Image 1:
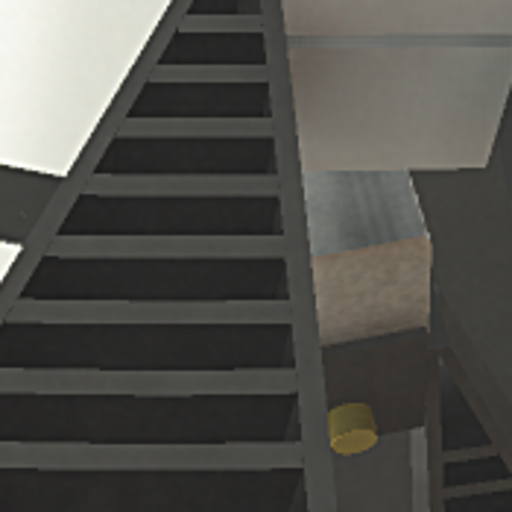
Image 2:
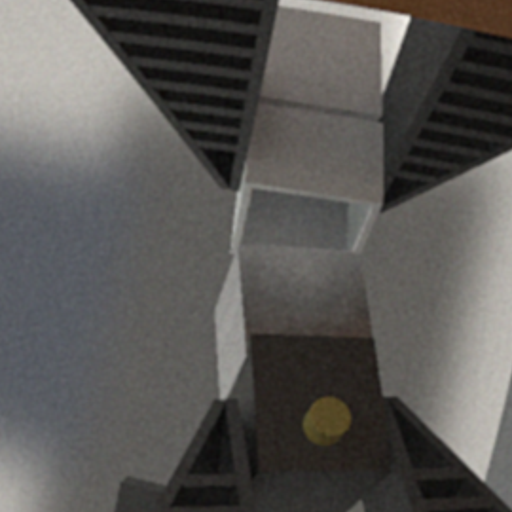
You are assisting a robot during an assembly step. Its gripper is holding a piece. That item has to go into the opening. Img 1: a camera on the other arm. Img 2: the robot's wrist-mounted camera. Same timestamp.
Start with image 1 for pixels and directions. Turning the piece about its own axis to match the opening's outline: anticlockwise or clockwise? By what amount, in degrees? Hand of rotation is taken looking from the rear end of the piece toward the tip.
5° anticlockwise
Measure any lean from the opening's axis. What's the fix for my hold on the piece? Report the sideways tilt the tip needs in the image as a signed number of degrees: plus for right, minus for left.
9°
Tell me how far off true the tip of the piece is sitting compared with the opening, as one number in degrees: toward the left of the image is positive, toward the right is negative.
9°
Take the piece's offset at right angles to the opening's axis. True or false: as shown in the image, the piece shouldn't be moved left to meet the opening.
True
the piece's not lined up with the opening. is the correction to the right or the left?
to the right
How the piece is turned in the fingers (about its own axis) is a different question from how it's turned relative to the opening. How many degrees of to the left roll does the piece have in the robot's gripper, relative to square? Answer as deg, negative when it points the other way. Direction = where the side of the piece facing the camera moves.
-5
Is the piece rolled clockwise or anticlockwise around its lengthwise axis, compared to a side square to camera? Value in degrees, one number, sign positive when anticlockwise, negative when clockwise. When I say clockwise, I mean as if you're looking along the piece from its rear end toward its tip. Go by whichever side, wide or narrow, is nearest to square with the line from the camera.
-8
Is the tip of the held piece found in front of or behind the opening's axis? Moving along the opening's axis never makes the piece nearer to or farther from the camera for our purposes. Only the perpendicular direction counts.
in front
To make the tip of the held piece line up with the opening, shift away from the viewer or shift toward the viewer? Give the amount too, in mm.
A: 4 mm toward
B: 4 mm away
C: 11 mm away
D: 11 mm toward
B
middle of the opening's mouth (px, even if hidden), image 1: (359, 84)
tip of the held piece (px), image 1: (321, 185)
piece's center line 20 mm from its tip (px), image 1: (328, 291)
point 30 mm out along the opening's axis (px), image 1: (325, 252)
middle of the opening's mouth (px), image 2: (302, 229)
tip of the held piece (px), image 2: (284, 278)
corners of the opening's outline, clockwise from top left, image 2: (252, 189), (371, 207), (346, 266), (239, 250)
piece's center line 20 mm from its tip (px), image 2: (295, 388)
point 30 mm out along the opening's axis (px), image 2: (290, 386)
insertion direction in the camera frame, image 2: [0.14, -0.91, 0.40]
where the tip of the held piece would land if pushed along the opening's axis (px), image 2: (289, 216)
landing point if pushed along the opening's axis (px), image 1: (335, 110)
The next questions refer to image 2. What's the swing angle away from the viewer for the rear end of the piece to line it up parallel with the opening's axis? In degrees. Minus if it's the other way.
1
